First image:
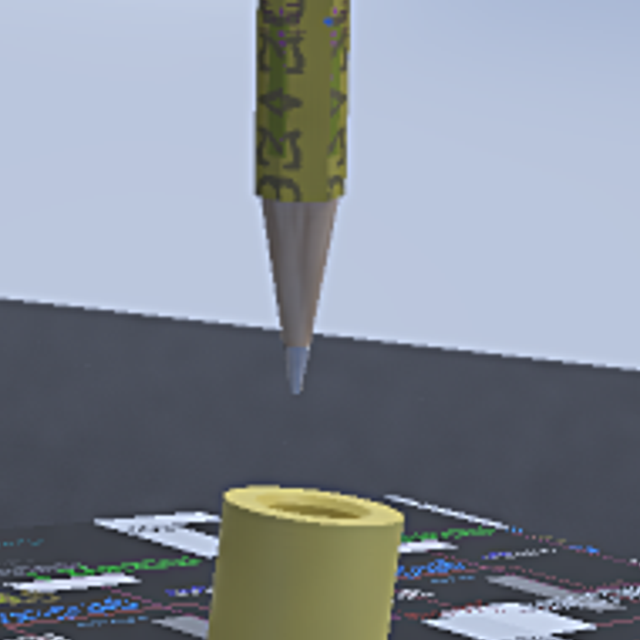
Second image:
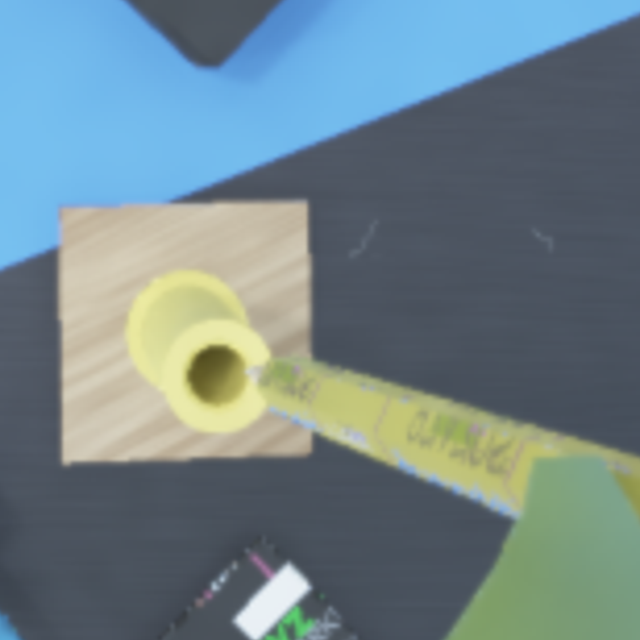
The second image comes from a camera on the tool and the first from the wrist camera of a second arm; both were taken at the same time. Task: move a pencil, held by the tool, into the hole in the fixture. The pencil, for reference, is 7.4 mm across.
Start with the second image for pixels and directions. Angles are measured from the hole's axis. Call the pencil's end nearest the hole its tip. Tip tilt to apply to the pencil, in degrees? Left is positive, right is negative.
-6°
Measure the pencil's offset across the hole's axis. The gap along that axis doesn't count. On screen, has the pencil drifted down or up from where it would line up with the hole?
Up
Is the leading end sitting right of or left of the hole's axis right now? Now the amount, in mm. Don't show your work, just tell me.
2.9 mm right
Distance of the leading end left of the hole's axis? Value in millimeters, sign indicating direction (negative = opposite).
-2.9
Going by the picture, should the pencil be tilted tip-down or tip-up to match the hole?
tip-up
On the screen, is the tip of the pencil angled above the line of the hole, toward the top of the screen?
No
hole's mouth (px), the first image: (313, 505)
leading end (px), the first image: (295, 393)
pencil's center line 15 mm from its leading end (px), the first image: (299, 210)
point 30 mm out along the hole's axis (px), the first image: (359, 145)
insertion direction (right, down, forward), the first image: [-0.11, 0.97, 0.19]
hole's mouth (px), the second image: (218, 376)
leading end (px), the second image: (250, 371)
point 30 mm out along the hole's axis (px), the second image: (251, 422)
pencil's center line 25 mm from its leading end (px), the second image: (305, 391)
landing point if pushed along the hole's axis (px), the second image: (240, 358)
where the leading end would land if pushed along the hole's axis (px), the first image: (281, 507)
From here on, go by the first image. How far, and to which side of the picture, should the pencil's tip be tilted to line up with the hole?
6° to the left
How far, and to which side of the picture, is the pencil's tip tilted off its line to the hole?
6° to the right
